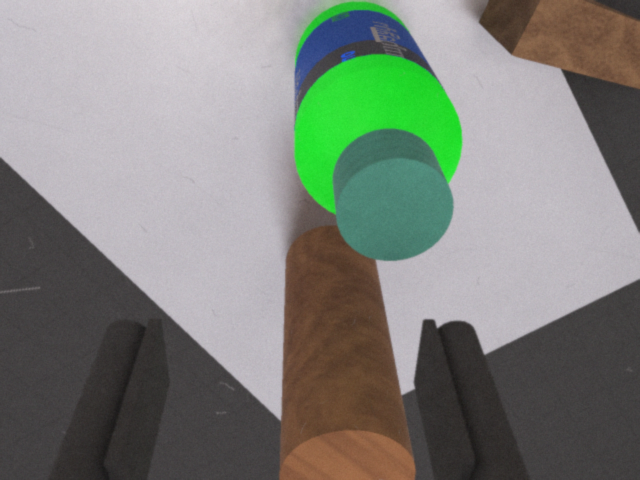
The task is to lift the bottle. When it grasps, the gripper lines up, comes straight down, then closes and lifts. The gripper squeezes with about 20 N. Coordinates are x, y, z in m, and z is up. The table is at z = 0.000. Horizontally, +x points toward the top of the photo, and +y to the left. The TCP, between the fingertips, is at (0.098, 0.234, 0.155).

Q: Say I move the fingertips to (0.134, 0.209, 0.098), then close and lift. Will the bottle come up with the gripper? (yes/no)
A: no

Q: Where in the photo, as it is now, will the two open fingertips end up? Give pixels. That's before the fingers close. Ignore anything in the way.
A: (292, 73) and (493, 77)
